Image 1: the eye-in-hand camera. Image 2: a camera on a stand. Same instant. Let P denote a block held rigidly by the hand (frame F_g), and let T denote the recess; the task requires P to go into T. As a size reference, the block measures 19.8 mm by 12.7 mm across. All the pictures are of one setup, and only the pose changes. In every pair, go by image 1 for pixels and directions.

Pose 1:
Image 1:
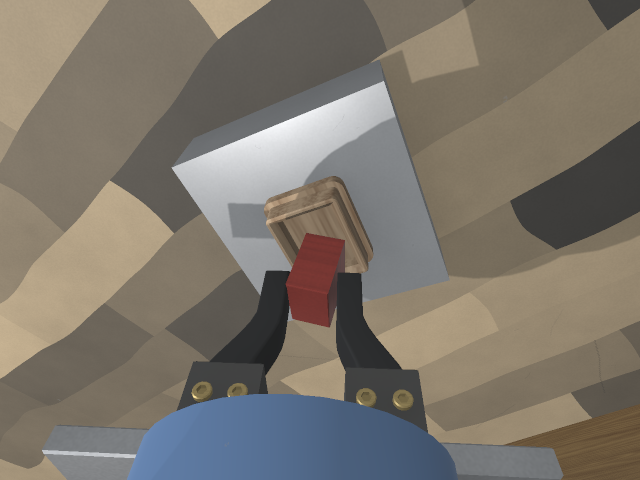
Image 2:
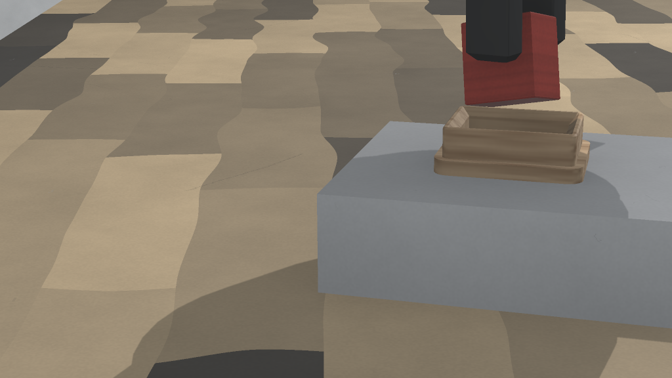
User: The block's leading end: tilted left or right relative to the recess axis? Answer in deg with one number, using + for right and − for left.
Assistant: 11.4
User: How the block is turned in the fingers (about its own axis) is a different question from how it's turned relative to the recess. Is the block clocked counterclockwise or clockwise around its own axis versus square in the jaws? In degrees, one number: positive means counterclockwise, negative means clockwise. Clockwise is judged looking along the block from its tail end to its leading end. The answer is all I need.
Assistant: 1.6
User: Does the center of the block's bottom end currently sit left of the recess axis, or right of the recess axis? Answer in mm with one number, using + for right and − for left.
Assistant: 3
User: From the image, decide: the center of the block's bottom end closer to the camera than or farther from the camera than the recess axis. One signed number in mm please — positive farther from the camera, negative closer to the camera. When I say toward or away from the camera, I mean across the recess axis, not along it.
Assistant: -1
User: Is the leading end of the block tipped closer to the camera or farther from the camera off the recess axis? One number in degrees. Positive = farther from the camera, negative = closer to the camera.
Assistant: -14.2
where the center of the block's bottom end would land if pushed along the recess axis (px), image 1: (327,245)

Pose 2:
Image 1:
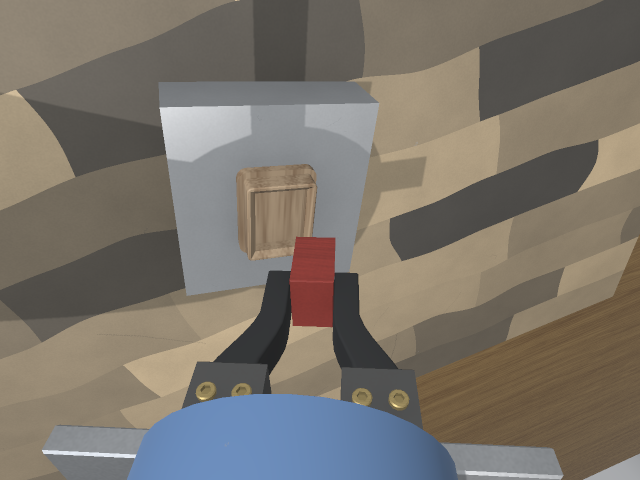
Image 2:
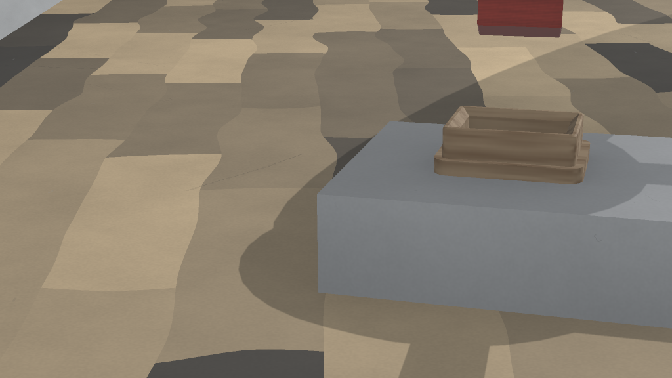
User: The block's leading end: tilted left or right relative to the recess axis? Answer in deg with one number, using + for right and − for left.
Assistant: 19.3
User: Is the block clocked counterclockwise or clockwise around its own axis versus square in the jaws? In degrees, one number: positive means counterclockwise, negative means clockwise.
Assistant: 0.0
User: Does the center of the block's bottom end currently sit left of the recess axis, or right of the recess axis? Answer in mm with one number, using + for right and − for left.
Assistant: 6
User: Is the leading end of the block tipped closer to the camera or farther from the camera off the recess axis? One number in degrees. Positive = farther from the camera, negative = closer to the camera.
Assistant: 6.4
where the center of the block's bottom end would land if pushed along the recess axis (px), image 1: (298,220)

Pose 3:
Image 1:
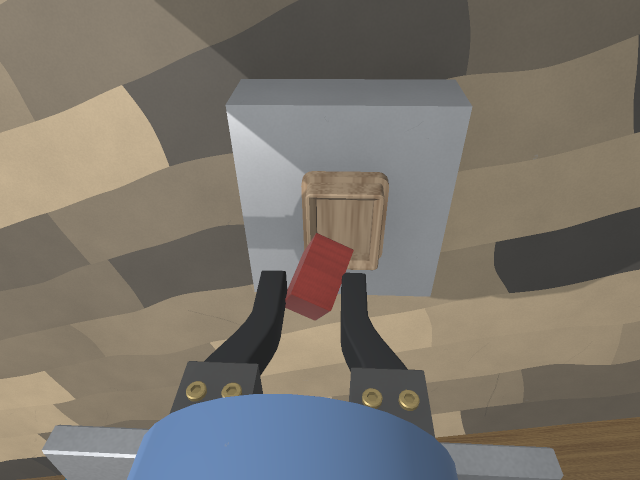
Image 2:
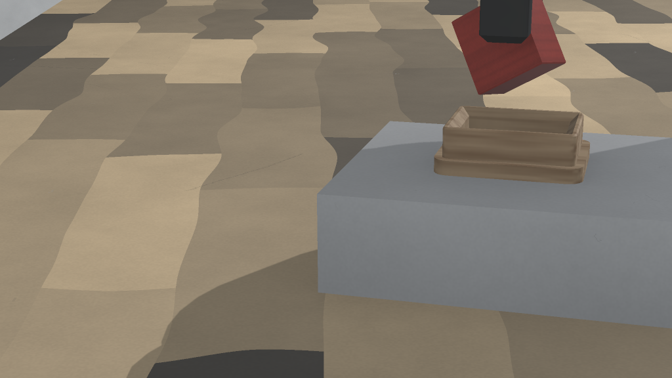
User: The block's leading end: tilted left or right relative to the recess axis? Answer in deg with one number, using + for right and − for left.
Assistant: 18.0
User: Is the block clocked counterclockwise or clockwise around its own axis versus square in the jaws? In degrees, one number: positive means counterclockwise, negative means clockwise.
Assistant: -16.1
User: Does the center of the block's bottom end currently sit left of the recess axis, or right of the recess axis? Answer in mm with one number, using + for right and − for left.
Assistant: -5
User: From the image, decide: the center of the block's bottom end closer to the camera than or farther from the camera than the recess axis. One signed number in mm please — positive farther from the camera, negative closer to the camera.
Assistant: -1
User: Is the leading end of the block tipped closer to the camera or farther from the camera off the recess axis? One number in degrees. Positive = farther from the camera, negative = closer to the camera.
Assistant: -26.4
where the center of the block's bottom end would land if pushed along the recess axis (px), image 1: (328,233)

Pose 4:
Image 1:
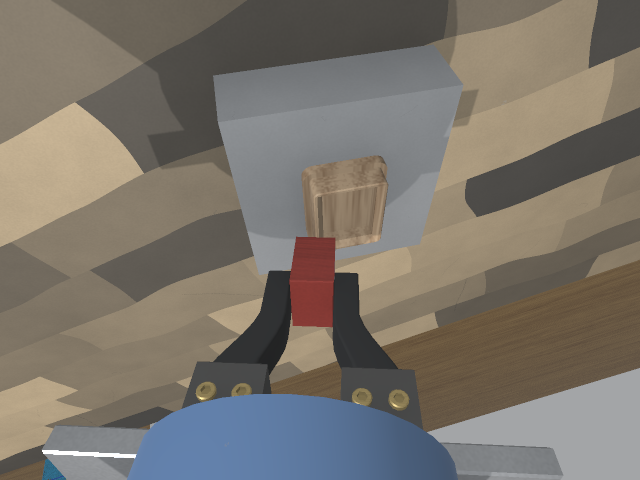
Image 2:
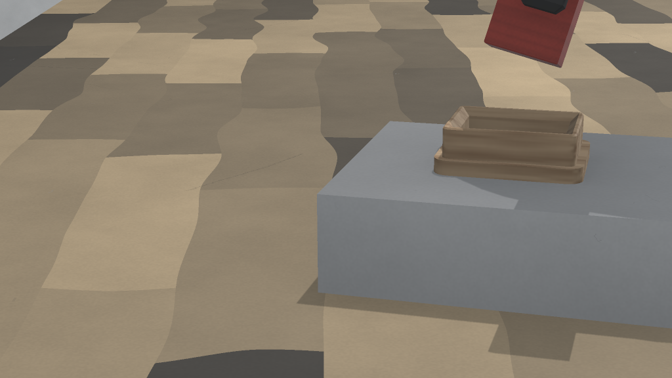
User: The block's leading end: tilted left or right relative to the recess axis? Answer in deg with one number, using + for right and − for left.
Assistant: 11.4
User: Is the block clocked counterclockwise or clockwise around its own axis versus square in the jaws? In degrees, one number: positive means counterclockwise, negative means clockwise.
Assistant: 0.0
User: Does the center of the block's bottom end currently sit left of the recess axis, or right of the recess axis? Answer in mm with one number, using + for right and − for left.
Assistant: -15
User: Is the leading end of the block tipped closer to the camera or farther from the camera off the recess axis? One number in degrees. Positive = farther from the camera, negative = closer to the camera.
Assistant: 17.0
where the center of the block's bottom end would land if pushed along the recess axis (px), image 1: (308,229)

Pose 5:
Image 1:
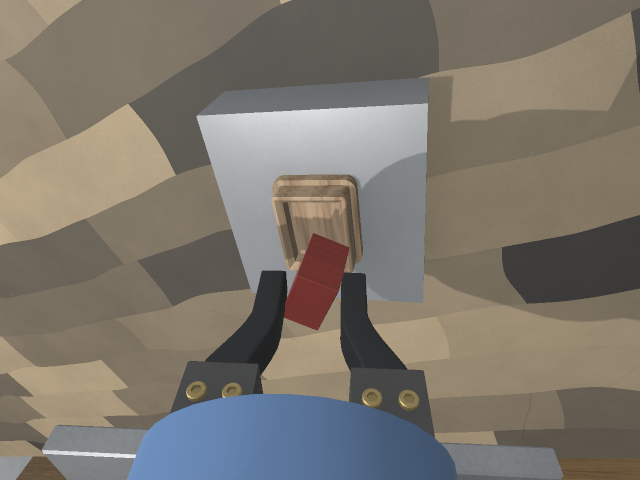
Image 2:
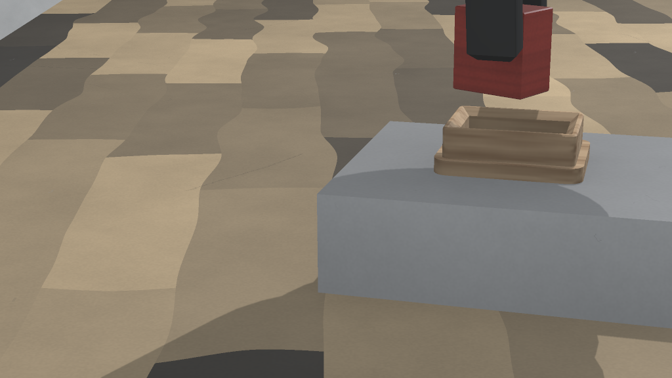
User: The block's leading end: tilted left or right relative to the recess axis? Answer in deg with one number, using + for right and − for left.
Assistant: 0.0
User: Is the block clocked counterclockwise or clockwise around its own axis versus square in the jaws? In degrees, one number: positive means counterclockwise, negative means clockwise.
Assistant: -18.6
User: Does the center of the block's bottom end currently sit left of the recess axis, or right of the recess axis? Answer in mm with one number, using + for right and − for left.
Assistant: 5
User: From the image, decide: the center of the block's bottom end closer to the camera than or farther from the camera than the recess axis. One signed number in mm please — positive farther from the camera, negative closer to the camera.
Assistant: 1
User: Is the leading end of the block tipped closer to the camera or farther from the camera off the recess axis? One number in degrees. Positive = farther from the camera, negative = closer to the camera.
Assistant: 0.0
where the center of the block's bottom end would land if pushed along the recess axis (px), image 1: (327,245)

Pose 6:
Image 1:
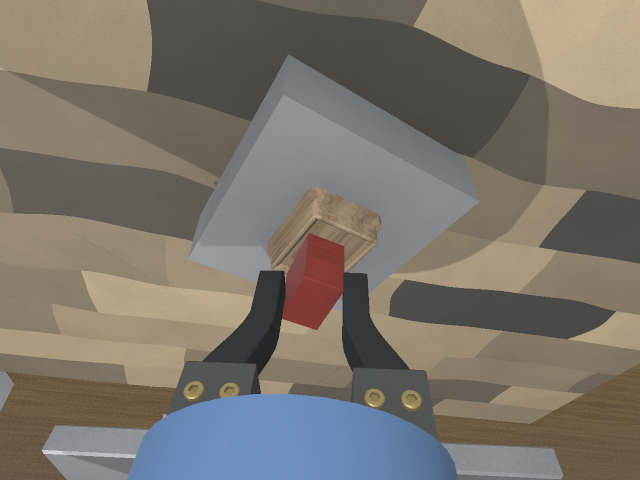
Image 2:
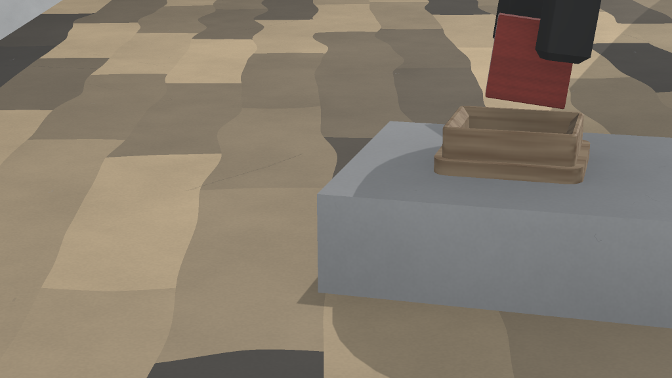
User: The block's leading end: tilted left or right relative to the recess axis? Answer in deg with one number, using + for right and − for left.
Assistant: 2.6
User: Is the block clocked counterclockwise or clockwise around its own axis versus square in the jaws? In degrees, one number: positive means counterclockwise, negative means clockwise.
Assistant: -24.2
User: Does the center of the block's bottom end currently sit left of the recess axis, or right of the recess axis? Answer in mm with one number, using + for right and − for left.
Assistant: -3
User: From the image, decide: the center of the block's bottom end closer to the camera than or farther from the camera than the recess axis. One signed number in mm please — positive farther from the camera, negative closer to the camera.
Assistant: -3
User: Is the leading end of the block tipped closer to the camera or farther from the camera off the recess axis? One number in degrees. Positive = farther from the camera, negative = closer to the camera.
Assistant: 9.3
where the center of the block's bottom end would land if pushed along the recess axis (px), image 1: (314,250)
